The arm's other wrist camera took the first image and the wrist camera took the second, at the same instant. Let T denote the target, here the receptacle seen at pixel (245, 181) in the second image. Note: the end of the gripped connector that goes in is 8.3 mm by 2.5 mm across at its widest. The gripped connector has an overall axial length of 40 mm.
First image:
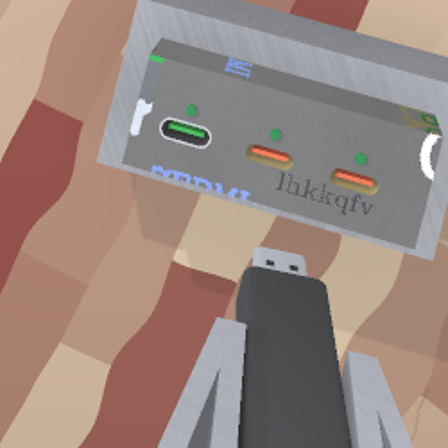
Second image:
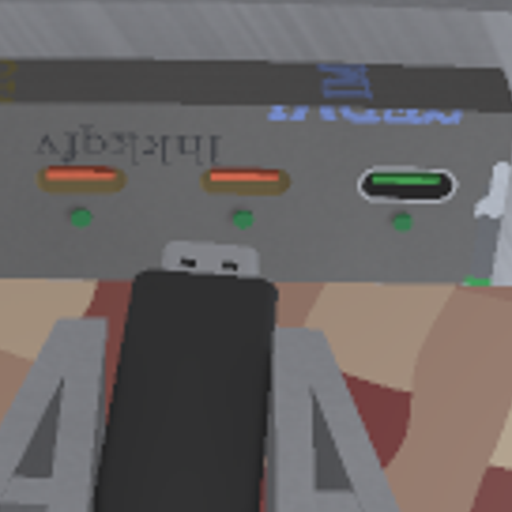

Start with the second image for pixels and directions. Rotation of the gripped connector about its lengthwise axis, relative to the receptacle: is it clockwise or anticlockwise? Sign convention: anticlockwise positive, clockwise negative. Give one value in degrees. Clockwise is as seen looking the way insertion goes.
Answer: 0

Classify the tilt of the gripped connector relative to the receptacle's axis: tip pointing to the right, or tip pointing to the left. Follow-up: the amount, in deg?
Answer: Right, 7°

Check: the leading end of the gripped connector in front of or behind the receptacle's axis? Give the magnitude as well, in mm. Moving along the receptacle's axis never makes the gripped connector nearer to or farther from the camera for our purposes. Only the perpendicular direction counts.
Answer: In front, 4.9 mm

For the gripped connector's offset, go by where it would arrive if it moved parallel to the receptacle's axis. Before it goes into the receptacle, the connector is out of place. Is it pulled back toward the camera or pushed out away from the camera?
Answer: Pulled back
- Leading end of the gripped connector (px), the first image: (278, 257)
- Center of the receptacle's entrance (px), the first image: (269, 157)
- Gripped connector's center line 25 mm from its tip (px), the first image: (289, 417)
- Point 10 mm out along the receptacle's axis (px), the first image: (264, 189)
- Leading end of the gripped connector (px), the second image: (211, 253)
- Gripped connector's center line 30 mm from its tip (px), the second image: (179, 489)
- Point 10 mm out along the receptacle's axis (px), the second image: (251, 241)
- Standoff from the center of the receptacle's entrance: 18.2 mm
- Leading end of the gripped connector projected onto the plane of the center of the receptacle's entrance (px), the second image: (203, 142)
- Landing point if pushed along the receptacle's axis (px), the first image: (285, 187)

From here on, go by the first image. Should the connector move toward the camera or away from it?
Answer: toward

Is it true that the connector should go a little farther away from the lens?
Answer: No
